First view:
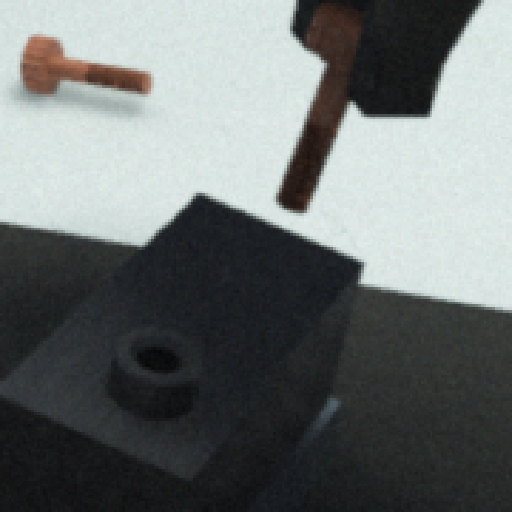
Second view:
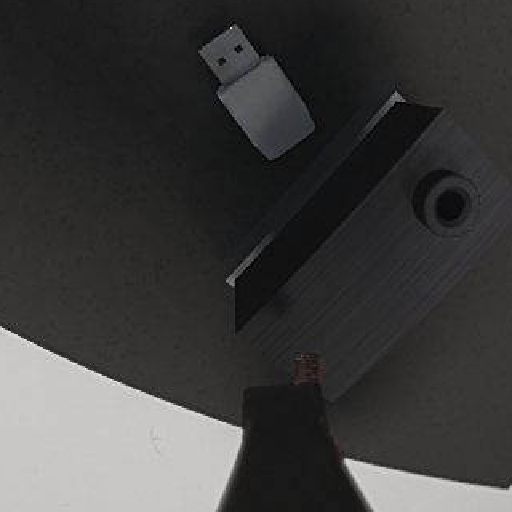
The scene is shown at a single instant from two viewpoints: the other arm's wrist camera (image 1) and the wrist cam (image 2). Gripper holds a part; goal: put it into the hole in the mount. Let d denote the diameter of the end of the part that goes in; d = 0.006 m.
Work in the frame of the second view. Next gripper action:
Swing the part's back end 11° right and 5° up in the image, pivoting on its tip. Shift the part 29.6 mm right and 32.4 mm up in the image. Then guide it straight in.
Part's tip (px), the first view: (291, 205)
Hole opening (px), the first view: (159, 354)
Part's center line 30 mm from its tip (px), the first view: (356, 37)
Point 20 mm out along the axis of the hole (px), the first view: (179, 241)
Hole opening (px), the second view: (453, 207)
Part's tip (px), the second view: (310, 362)
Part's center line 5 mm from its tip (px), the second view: (309, 377)
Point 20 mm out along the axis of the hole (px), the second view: (500, 237)
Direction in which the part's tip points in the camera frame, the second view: [0.16, -0.31, 0.94]
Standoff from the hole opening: 4.1 mm
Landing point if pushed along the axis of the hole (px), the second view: (307, 352)
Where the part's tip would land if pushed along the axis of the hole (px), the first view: (286, 226)
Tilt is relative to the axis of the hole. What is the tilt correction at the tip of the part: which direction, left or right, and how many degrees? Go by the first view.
Right, 8°
